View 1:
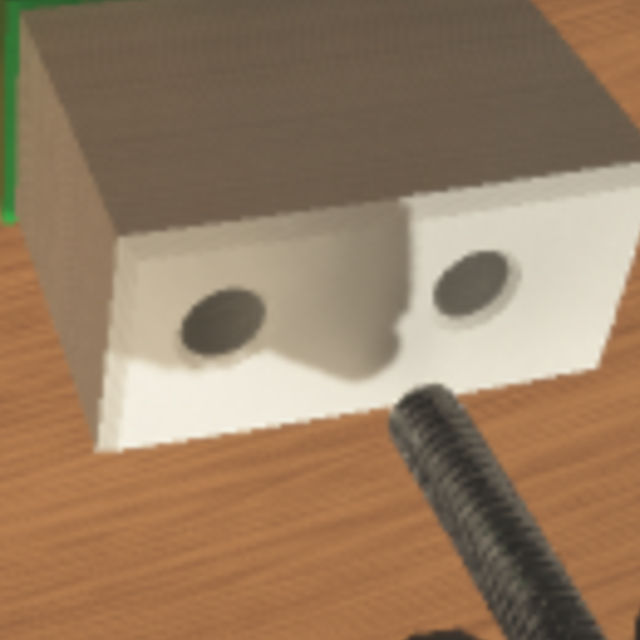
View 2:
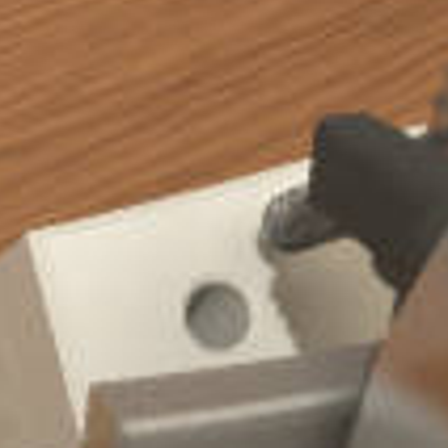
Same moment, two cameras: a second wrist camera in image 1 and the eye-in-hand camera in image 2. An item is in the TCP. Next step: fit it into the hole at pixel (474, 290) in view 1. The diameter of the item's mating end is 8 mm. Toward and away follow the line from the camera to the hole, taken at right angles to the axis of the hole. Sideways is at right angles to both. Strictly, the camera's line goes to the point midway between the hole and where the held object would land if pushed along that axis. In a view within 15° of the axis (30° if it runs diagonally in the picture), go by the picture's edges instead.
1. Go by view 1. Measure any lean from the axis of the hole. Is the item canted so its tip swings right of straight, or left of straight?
Left
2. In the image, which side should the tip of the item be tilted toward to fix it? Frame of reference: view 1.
Right
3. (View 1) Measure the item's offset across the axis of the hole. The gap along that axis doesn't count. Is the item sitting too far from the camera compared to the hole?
Yes
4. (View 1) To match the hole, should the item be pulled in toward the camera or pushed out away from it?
Pulled in
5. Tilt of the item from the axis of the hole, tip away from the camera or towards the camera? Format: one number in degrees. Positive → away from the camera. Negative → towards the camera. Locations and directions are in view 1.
6
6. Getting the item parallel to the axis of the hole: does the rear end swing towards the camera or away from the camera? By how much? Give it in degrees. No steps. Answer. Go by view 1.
6° away
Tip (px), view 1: (420, 412)
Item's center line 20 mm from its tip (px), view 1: (501, 545)
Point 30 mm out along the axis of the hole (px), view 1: (600, 509)
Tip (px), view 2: (288, 223)
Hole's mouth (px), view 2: (221, 314)
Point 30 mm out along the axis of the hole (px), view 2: (335, 248)
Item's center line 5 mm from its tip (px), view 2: (308, 215)
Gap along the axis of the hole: 8 mm
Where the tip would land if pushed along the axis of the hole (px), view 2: (260, 241)
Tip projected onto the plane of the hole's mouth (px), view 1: (391, 357)
